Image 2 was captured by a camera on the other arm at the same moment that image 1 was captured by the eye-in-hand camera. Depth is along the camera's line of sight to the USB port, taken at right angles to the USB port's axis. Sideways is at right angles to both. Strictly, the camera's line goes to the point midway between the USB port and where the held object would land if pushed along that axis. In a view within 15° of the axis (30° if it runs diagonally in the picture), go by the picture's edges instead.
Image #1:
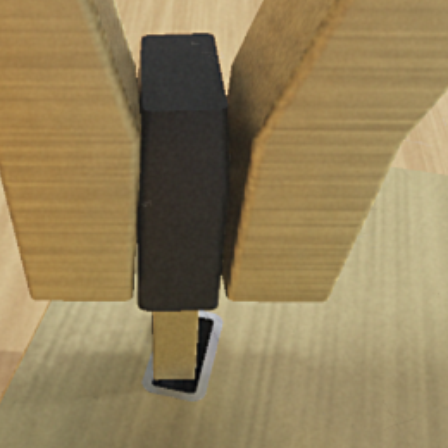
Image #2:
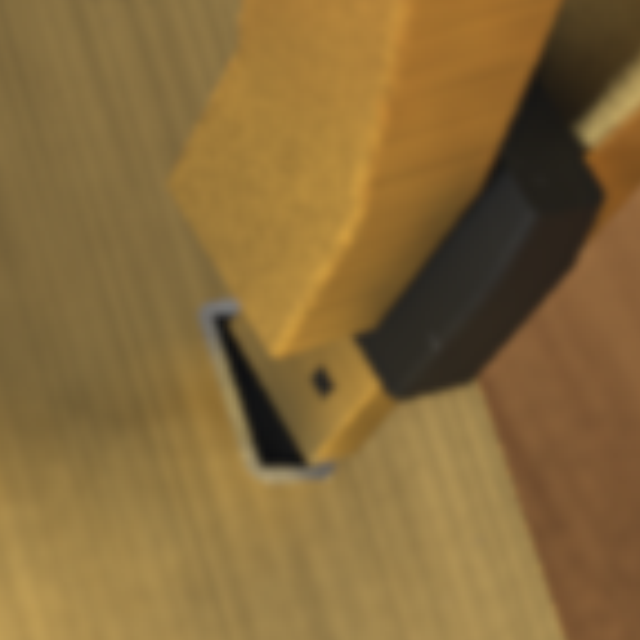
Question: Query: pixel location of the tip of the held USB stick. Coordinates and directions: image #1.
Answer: (171, 342)
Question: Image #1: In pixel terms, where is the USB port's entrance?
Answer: (184, 351)
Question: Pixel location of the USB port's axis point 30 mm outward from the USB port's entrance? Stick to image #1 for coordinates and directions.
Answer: (215, 104)
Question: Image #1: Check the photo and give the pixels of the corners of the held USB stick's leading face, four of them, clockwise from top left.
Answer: (151, 307), (188, 307), (194, 380), (153, 381)
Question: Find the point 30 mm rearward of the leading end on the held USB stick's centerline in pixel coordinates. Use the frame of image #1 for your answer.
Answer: (180, 92)
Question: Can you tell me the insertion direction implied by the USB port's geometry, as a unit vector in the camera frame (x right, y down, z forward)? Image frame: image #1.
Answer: [-0.01, 0.71, 0.71]
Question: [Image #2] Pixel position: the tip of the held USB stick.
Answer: (291, 389)
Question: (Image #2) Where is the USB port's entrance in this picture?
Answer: (266, 390)
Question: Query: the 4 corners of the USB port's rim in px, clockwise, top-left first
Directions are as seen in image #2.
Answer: (210, 314), (273, 313), (322, 467), (259, 469)
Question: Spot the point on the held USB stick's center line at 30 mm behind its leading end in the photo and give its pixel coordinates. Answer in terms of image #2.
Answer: (501, 133)
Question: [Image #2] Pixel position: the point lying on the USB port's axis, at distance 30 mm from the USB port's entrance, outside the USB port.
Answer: (455, 137)
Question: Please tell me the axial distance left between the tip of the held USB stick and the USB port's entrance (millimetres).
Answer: 0.7 mm
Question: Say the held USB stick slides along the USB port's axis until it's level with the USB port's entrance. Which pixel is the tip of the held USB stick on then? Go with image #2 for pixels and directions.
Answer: (287, 394)
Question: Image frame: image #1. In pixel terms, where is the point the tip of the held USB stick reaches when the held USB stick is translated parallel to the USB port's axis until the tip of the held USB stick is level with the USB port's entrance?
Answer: (171, 346)
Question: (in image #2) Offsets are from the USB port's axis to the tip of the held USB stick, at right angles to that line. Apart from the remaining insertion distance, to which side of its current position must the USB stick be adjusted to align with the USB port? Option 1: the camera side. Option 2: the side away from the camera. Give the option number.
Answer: 1
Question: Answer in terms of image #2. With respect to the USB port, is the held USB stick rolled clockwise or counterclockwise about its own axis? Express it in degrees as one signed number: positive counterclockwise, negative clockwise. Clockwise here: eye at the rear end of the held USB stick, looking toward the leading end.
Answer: 14
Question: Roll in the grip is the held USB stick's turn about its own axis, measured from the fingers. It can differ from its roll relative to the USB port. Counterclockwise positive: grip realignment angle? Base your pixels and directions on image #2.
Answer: +2°
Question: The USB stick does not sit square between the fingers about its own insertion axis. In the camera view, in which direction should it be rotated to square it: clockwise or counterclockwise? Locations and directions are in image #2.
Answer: Counterclockwise
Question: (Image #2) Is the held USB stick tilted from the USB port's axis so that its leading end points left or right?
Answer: left
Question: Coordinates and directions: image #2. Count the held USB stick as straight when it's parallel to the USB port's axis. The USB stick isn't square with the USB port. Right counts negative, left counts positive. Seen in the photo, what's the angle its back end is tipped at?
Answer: -2°
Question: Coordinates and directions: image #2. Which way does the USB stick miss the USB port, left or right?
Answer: right
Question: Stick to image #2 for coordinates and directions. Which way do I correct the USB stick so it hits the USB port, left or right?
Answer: left
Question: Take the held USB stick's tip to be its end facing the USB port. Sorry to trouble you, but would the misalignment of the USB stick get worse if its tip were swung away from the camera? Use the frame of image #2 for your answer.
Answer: No
